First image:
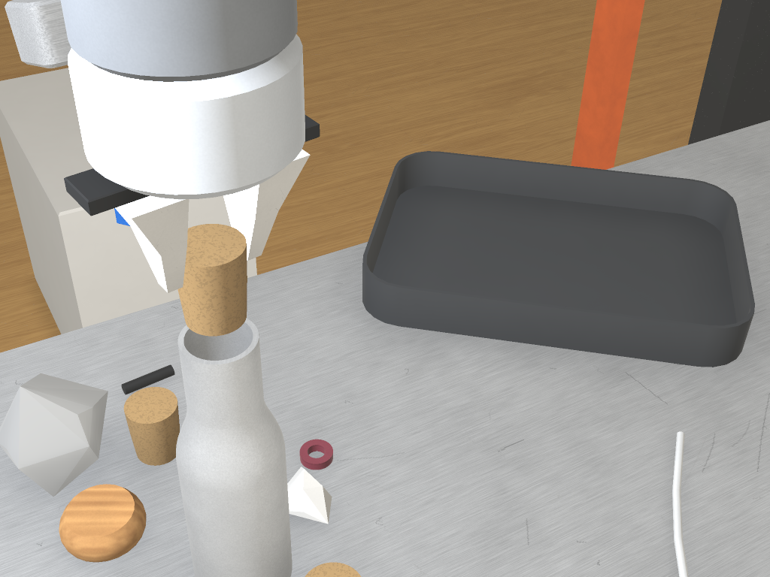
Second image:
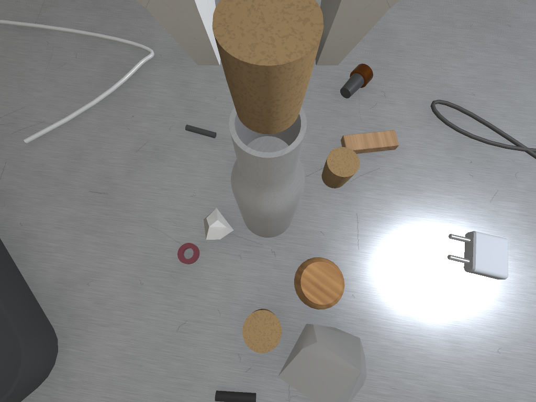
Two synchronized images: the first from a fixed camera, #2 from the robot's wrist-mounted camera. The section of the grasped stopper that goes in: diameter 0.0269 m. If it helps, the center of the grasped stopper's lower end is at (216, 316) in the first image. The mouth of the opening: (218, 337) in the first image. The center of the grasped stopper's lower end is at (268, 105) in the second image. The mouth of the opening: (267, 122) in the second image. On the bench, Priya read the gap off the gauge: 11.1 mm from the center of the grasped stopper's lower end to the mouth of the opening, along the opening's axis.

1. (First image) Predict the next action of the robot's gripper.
It's lined up and straight, so slide it straight in.
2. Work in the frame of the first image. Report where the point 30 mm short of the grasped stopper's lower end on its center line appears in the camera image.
(209, 255)
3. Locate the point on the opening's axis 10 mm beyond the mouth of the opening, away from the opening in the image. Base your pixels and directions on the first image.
(216, 318)
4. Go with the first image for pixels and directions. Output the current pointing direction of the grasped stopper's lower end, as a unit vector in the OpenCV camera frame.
[-0.02, 0.79, 0.61]
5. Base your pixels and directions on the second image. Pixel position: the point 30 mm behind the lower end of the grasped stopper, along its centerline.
(268, 36)
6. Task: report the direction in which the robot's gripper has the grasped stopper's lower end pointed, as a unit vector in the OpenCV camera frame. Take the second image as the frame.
[0.00, 0.29, 0.96]
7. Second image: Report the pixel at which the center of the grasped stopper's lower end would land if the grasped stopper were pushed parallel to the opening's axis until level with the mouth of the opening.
(268, 122)
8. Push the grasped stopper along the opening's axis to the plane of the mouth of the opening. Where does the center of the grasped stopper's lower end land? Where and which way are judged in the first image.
(218, 337)
